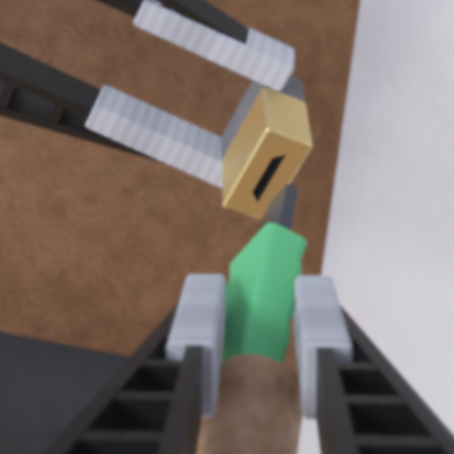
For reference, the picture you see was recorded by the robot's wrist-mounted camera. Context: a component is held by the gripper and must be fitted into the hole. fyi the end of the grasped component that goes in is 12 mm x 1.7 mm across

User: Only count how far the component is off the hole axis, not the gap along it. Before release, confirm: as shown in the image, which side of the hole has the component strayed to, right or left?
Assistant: Right

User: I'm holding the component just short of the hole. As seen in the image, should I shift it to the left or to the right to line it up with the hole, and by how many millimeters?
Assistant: To the left, 2 mm

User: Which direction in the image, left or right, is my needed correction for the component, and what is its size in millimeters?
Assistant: Left, 2 mm

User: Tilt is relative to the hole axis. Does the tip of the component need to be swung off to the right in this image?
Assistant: No.

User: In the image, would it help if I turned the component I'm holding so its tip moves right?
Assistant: No

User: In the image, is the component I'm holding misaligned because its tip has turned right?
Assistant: Yes

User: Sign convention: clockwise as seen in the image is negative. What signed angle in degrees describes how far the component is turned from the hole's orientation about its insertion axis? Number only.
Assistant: -4

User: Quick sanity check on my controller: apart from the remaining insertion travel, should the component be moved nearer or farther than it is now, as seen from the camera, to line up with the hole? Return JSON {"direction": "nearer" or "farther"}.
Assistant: {"direction": "farther"}

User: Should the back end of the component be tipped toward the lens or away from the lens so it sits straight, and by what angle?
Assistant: Toward the lens, 7°

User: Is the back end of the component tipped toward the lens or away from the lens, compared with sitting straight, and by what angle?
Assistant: Away from the lens, 7°

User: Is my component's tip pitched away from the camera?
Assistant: No.
